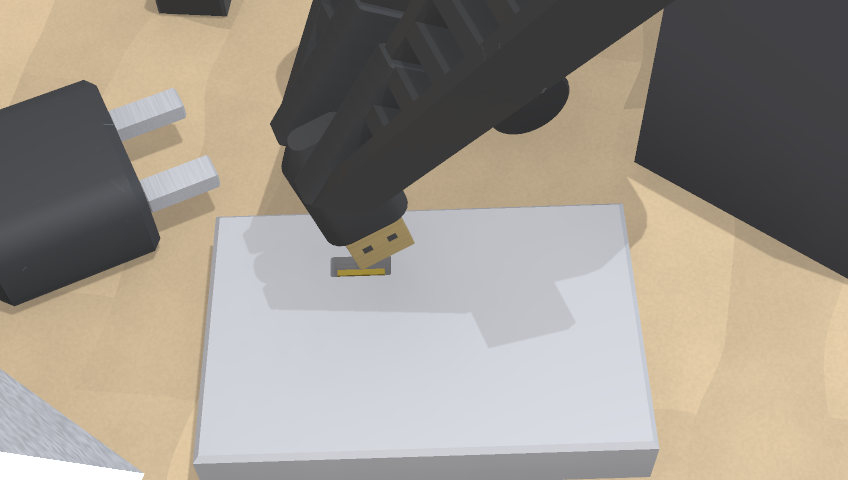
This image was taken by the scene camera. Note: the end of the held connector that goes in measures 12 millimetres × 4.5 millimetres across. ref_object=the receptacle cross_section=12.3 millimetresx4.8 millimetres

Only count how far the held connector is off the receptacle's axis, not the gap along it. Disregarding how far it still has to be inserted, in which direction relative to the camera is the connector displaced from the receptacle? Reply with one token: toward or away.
toward
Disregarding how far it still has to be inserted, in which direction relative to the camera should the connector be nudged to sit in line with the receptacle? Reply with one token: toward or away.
away
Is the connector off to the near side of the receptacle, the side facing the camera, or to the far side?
near
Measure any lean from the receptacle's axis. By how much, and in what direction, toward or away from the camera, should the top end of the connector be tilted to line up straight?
2° away from the camera
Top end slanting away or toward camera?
toward
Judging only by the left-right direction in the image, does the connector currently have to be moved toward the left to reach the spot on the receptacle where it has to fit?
Yes
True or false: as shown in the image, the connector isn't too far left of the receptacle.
True
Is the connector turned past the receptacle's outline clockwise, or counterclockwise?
counterclockwise
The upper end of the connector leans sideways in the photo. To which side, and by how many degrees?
Left, 14°
